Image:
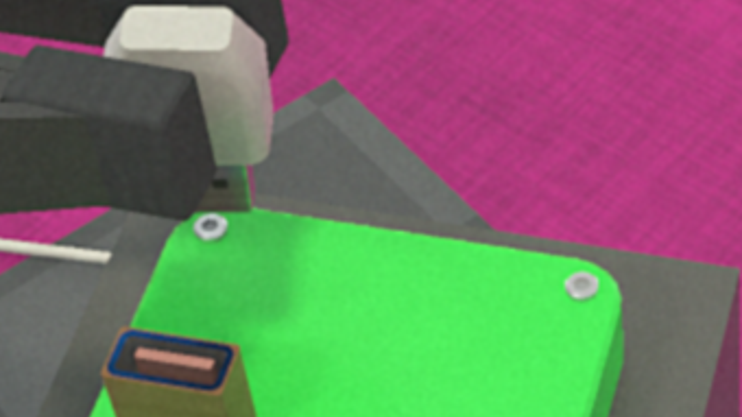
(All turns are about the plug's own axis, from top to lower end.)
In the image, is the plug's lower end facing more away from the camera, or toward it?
Away
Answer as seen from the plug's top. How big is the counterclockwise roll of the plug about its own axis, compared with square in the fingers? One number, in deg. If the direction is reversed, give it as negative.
+16
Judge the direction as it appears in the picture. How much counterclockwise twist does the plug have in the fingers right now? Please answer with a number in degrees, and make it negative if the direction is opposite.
+16
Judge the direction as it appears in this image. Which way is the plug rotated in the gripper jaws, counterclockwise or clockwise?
Counterclockwise
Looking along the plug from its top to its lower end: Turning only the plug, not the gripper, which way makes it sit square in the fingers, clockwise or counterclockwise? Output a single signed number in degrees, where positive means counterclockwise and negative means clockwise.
-16
